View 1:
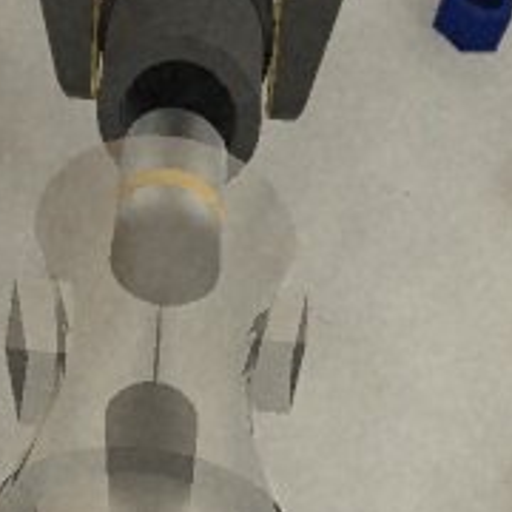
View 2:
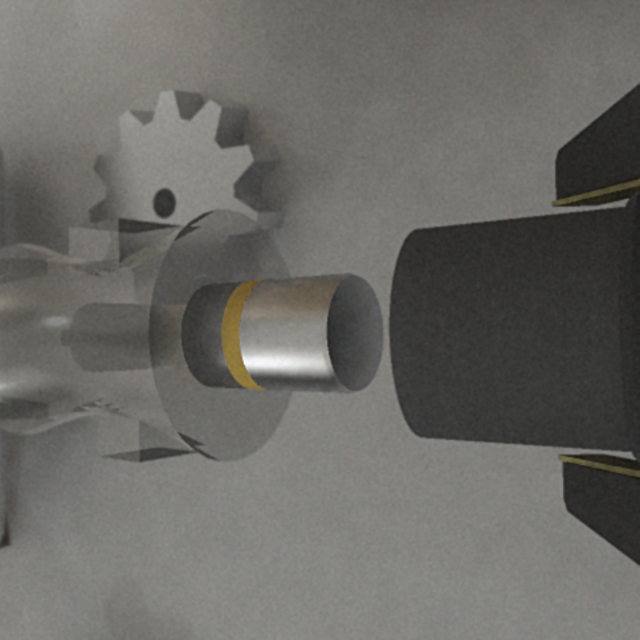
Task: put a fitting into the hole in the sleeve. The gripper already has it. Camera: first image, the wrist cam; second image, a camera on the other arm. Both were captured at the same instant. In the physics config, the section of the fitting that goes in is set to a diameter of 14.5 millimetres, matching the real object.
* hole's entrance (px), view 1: (179, 120)
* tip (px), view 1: (175, 152)
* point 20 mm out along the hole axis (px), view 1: (170, 212)
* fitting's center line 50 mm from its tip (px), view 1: (148, 458)
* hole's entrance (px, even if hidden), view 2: (423, 333)
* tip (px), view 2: (356, 333)
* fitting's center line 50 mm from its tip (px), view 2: (68, 338)
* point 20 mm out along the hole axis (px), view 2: (255, 336)
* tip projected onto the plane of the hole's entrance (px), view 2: (423, 331)
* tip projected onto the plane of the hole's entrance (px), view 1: (177, 120)
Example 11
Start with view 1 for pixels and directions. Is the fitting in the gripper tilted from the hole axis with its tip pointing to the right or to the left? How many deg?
0 deg
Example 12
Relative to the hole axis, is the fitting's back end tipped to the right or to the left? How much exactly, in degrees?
0 deg
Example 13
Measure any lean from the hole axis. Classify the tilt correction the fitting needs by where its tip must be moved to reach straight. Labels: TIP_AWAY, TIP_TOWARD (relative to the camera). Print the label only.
TIP_AWAY
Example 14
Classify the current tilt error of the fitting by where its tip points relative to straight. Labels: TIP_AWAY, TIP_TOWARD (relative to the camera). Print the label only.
TIP_TOWARD
